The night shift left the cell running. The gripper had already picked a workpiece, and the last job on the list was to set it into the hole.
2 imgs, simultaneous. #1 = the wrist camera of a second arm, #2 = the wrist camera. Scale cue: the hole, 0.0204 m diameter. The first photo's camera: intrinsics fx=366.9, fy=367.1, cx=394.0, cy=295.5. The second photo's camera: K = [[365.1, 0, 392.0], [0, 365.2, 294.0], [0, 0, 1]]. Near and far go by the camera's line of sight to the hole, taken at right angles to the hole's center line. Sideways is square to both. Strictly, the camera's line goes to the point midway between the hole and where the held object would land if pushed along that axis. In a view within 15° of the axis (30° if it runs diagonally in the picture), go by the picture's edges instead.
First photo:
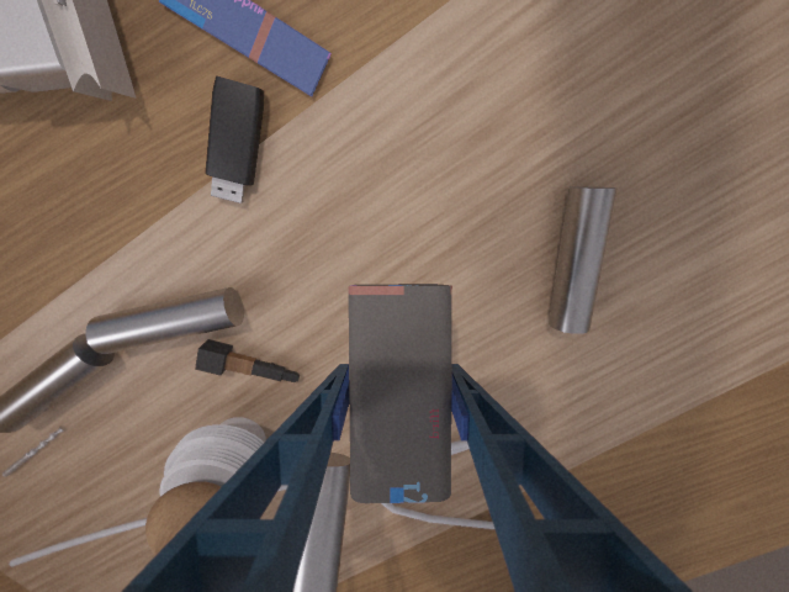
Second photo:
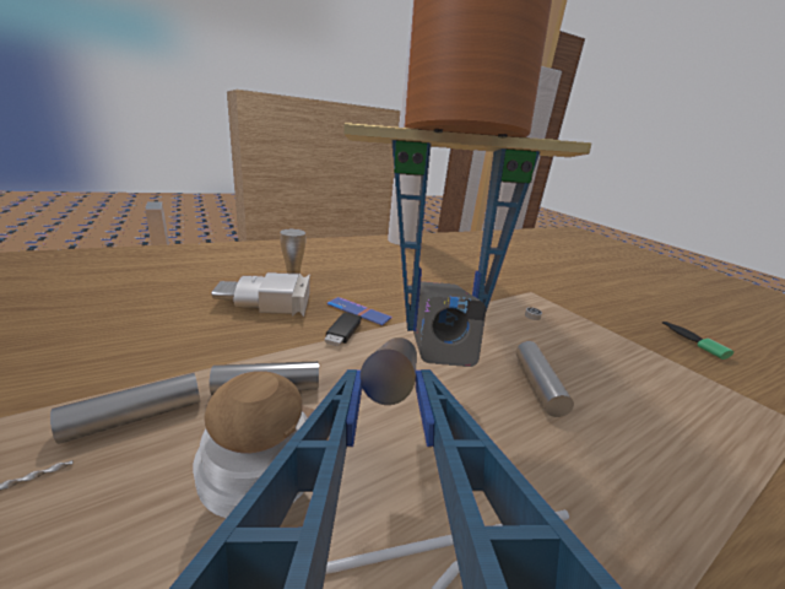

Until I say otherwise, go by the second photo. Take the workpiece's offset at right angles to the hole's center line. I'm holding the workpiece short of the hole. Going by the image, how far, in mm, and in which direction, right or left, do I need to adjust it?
32.6 mm, right

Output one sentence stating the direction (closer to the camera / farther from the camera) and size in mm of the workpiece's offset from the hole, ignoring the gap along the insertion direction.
The workpiece is 4.5 mm farther from the camera.

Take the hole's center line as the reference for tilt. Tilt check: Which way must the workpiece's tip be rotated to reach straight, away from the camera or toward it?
The tip must be rotated 13° toward the camera.
